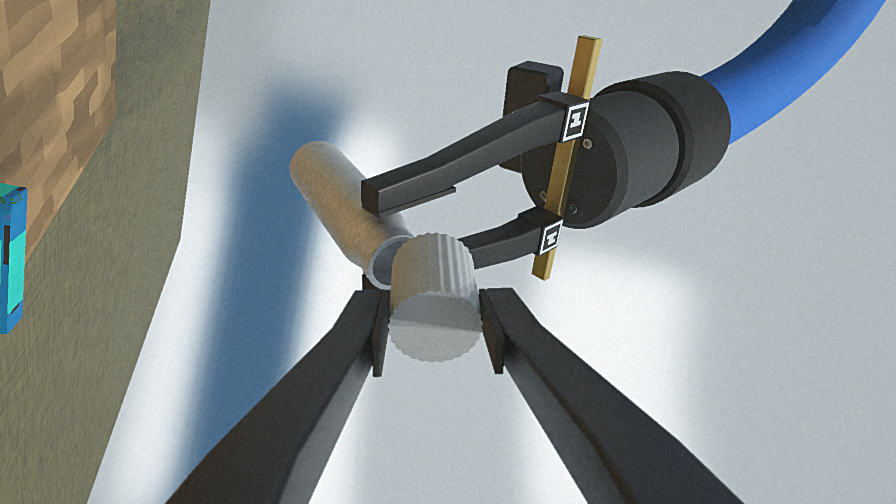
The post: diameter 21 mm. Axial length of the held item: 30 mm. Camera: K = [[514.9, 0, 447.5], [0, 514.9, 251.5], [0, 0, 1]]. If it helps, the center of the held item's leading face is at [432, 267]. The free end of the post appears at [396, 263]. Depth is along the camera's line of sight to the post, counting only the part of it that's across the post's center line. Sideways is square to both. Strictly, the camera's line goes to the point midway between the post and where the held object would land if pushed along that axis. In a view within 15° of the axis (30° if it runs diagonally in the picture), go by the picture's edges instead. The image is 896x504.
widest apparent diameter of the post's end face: 60 px
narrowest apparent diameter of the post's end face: 45 px
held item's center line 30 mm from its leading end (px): [435, 327]
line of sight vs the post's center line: 41 degrees
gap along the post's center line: 0.0075 m
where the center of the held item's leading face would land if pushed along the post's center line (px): [422, 255]

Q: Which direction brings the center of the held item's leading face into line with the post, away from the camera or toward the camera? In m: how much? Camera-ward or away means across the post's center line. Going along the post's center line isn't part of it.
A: toward, 0.0050 m

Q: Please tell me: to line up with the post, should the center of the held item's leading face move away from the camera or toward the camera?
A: toward

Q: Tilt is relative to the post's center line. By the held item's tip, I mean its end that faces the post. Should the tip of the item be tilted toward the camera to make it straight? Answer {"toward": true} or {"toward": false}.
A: {"toward": true}

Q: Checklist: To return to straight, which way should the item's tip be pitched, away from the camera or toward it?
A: The tip should be pitched 15° toward the camera.

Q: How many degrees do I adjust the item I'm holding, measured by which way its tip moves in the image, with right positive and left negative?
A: -22°

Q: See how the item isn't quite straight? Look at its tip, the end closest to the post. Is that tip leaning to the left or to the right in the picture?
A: Right
